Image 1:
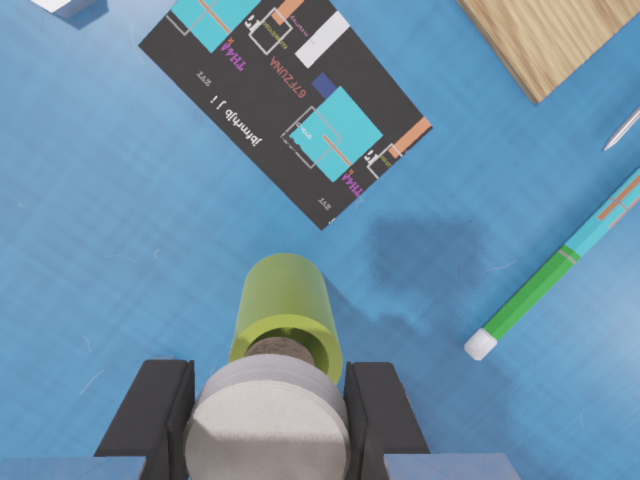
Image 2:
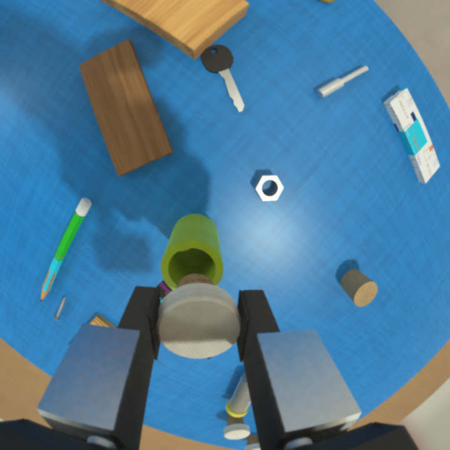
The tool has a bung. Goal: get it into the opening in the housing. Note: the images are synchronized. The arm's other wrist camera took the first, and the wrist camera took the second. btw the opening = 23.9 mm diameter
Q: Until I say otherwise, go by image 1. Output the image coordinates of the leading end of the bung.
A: (278, 369)
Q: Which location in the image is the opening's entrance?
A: (286, 365)
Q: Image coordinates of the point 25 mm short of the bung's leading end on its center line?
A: (268, 441)
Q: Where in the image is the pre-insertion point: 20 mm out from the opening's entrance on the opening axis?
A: (286, 414)
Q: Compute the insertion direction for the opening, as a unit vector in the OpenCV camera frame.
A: [-0.08, -0.30, 0.95]
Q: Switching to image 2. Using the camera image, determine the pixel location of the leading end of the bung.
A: (195, 290)
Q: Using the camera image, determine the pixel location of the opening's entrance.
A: (191, 270)
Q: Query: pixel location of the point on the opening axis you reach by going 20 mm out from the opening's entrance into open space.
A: (189, 292)
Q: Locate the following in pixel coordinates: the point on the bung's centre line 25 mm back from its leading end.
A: (199, 325)
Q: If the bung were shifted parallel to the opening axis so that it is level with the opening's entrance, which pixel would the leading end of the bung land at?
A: (196, 279)
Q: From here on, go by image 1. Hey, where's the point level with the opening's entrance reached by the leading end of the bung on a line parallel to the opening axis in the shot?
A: (278, 348)
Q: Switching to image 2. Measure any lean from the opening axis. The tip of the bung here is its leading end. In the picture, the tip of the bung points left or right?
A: left
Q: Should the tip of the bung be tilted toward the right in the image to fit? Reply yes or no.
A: yes
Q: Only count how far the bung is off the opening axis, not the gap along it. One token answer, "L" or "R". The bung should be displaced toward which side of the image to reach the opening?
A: L
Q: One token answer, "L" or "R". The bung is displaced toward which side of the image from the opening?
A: R
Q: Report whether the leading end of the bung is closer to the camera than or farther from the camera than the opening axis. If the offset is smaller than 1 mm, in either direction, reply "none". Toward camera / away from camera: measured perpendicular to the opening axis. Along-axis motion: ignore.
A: farther
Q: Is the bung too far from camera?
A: Yes
